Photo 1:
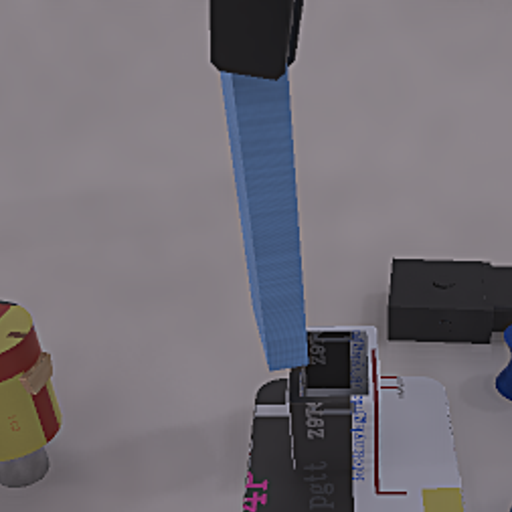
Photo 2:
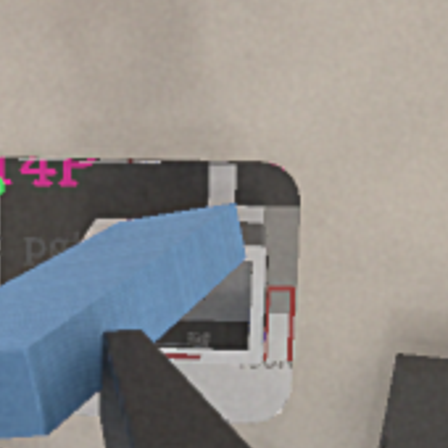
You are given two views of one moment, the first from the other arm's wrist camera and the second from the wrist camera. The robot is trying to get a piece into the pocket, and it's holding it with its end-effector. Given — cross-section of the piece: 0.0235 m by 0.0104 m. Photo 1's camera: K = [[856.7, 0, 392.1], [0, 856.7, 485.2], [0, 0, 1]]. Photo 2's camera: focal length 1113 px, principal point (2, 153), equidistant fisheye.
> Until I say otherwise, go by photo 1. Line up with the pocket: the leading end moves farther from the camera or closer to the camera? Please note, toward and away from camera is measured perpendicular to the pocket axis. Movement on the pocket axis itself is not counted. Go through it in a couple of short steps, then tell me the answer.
Photo 1: leading end at (280, 336), pocket at (334, 361)
Photo 2: leading end at (181, 239), pocket at (171, 304)
Let g be the gap along the axis, d the offset away from photo 1's camera, and s the offset to the right in photo 1
s ≈ -14.3 mm
In photo 1 it looks 7.1 mm out along the axis: 0.83 g + 0.56 d + 0.02 s = 7.1
In photo 2 it looks -1.0 mm across the axis (right is positive): 0.96 d + 0.27 s = -1.0
Solving: g = 6.9 mm, d = 3.0 mm
So: Closer

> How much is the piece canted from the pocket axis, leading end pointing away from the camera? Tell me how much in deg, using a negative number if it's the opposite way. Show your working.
If it were straight, the piece would be seen about 57° from end-on
It's seen about 43° from end-on
Its rear end leans 57 - 43 = 14° closer to the camera, so its leading end points farther from the camera
So: 14

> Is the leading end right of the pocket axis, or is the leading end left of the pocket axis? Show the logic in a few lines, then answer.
Leading end at (280, 336), pocket at (334, 361)
Gap along the axis ≈ 6.9 mm
Pushed straight in, it lands at (282, 358)
Its miss has a component of 52.4 px left
Scale that way ≈ 3.66 px/mm
Offset = 52.4 / 3.66 = 14.3 mm
So: Left

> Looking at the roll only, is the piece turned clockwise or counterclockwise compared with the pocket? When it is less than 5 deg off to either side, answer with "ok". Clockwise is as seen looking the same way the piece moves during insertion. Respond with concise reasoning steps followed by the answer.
Across its leading end, its midline runs from (261, 340) to (299, 333)
Matched to the pocket, that would run from (260, 337) to (299, 336)
So it's rolled about 13° counterclockwise
So: Counterclockwise

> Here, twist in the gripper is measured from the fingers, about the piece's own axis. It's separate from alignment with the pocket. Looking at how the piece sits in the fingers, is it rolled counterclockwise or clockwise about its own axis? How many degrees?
Counterclockwise, 14 deg
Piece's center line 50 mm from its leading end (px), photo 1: (263, 179)
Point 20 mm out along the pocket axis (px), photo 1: (332, 297)
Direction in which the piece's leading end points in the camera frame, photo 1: [-0.04, 0.55, 0.83]
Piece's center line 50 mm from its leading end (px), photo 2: (79, 310)
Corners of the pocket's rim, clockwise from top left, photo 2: (92, 256), (252, 261), (248, 351), (91, 344)
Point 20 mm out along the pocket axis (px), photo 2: (163, 333)
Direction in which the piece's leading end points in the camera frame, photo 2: [0.44, -0.14, 0.89]
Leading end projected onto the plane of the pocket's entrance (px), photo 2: (183, 231)

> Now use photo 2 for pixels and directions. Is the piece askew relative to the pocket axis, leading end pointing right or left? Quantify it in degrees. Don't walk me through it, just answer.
Right, 14 deg

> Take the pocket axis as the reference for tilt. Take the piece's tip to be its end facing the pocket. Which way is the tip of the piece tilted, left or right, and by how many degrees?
Right, 14 degrees
